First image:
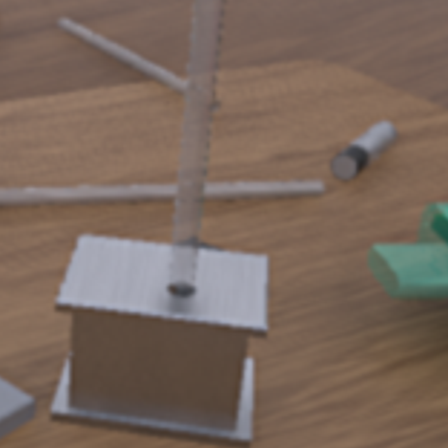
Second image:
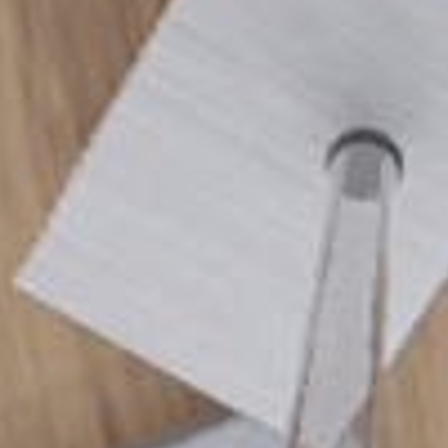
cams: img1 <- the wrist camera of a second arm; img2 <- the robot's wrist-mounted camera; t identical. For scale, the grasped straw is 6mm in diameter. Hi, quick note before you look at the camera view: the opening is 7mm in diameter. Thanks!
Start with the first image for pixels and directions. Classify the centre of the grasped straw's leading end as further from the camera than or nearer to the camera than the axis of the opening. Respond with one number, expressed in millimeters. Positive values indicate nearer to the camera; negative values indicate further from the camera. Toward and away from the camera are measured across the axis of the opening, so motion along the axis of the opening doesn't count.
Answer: 0.1
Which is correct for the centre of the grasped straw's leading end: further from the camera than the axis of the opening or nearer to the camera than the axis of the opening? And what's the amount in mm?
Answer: 0.1 mm nearer
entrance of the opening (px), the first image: (181, 289)
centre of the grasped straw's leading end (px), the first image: (181, 281)
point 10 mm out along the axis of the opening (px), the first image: (185, 250)
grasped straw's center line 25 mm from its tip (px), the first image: (191, 180)
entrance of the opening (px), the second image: (364, 165)
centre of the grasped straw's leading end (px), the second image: (363, 176)
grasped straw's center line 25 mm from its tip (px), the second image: (350, 278)
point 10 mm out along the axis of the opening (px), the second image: (359, 202)
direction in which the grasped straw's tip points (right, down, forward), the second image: [0.00, -0.34, 0.94]
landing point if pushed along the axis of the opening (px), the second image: (364, 168)
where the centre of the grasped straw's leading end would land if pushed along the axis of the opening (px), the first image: (180, 289)
